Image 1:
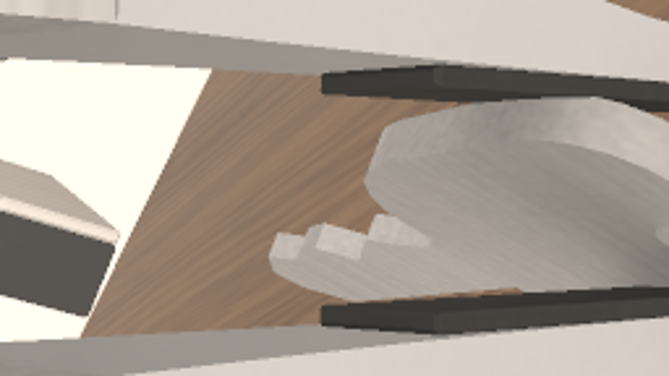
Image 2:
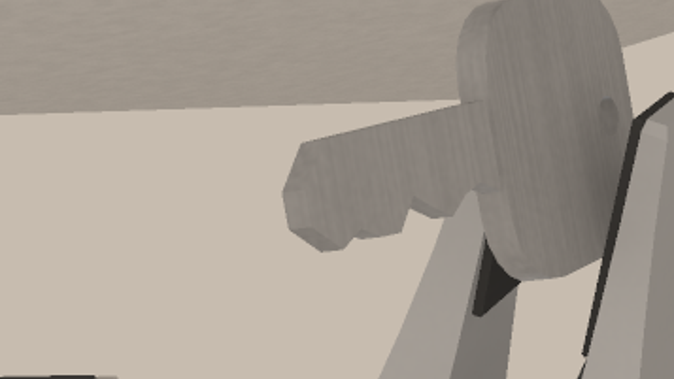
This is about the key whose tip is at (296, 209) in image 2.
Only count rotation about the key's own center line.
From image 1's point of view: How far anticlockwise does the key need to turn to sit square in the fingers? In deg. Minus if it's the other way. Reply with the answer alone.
26.7

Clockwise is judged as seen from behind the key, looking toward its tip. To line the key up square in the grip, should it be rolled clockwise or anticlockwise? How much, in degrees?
26.7° anticlockwise

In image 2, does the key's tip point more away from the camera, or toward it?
Toward
